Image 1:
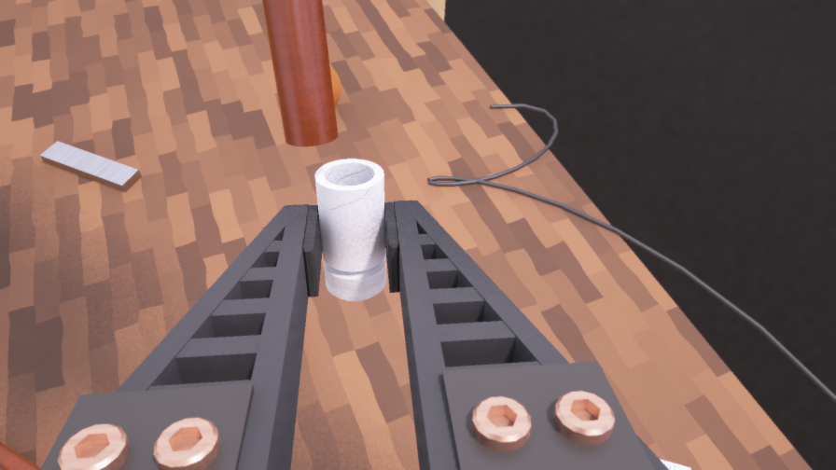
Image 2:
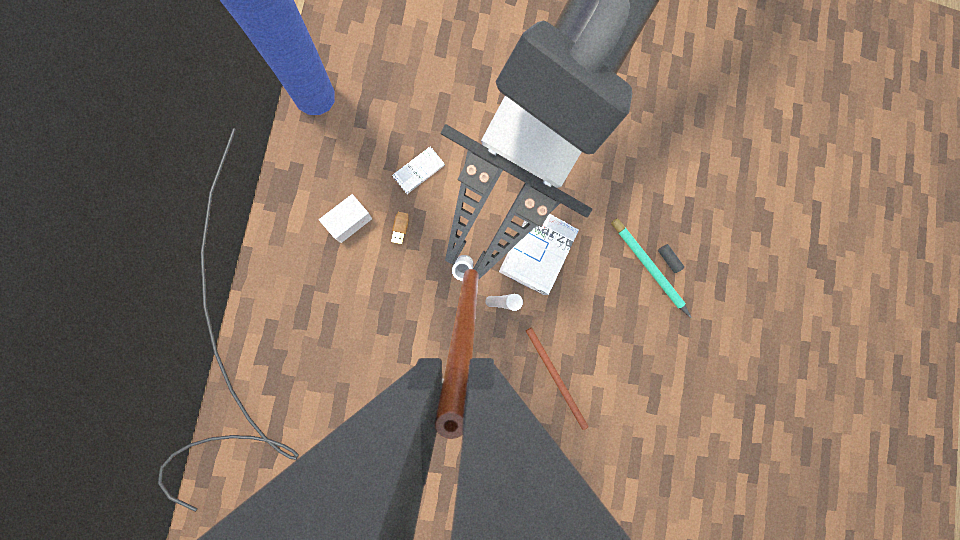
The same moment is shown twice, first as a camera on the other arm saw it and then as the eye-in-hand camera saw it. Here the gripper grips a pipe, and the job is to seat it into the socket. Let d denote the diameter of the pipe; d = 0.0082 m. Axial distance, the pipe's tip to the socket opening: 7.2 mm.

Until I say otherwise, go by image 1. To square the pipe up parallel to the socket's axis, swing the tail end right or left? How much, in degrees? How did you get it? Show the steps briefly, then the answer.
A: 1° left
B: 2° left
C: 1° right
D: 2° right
Tip at (311, 137)
10 mm back along its center line: (302, 72)
If it were straight, that would be at (305, 74)
The difference has a component of 3.0 px left
At about 6.91 px/mm, that's 3.0 / 6.91 = 0.4 mm
Its tail end leans asin(0.4 / 10) = 2° that way, so its tip points right
Final answer: D
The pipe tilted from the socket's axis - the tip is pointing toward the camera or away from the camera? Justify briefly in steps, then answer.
If it were straight, the pipe would be seen about 67° from end-on
It's seen about 72° from end-on
Its tail end leans 72 - 67 = 5° away from the camera, so its tip points toward the camera
Final answer: toward
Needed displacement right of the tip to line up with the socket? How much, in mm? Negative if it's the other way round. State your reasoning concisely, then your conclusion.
Tip at (311, 137), socket at (349, 173)
Gap along the axis ≈ 7.2 mm
Pushed straight in, it lands at (315, 178)
Its miss has a component of 33.9 px left
Scale that way ≈ 6.16 px/mm
Offset = 33.9 / 6.16 = 5.5 mm
Final answer: +5.5
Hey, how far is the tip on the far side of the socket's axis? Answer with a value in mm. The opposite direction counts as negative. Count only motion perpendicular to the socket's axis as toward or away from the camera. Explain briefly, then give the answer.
Tip at (311, 137), socket at (349, 173)
Gap along the axis ≈ 7.2 mm
Pushed straight in, it lands at (315, 178)
Its miss has a component of 2.5 px toward the camera
Scale that way ≈ 2.81 px/mm
Offset = 2.5 / 2.81 = 0.9 mm
Final answer: -0.9
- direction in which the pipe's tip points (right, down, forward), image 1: [0.05, 0.88, 0.48]
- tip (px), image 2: (471, 276)
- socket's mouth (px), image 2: (462, 270)
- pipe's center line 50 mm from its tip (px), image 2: (466, 310)
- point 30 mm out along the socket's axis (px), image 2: (458, 282)
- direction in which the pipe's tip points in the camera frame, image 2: [0.00, -0.26, 0.96]
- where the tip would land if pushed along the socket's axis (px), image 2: (471, 273)
